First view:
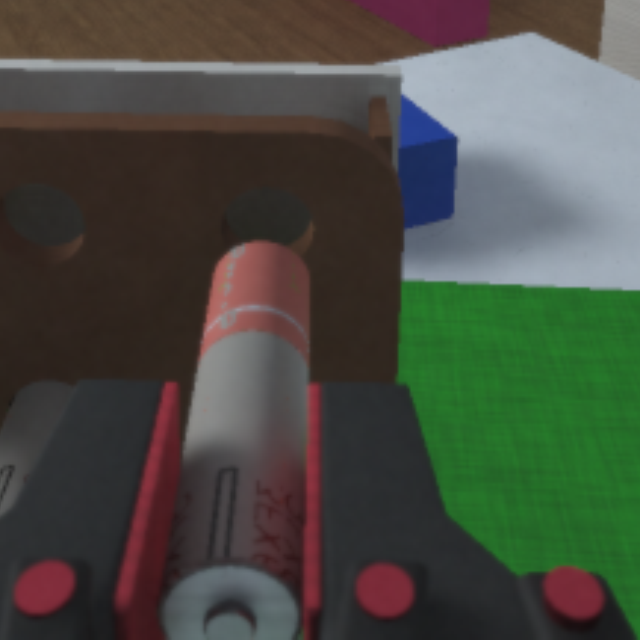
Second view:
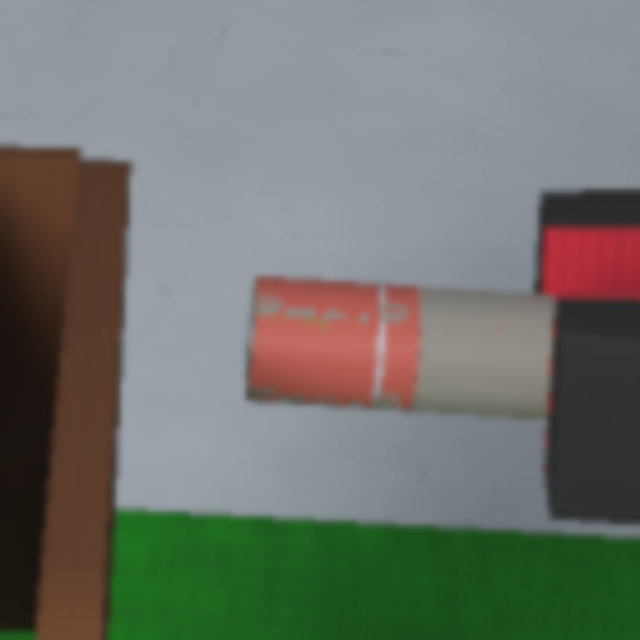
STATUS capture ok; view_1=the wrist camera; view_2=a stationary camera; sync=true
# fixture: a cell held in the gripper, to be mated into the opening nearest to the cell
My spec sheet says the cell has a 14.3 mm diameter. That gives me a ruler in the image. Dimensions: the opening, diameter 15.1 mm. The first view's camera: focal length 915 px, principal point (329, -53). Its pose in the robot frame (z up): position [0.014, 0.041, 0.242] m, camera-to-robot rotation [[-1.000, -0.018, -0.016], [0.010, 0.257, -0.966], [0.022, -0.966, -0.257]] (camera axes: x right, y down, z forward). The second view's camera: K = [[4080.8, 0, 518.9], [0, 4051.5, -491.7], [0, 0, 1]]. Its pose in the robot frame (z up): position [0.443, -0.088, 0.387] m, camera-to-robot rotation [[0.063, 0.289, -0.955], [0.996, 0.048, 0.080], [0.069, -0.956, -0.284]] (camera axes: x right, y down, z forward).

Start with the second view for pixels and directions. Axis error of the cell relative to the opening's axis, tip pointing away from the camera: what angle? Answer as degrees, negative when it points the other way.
-1.0
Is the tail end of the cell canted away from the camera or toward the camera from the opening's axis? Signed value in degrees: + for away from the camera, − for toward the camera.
1.0
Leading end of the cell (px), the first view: (261, 281)
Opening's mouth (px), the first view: (267, 228)
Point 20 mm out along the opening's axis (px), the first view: (259, 307)
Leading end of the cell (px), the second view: (249, 338)
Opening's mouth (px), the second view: (122, 336)
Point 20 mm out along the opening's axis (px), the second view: (296, 342)
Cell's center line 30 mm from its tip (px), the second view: (509, 354)
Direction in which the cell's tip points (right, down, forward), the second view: [-0.99, -0.08, -0.09]
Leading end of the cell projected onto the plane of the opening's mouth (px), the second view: (122, 334)
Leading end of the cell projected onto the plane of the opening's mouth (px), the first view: (267, 227)
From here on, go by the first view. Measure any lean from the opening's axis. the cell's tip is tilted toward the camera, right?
yes
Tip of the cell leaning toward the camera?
Yes
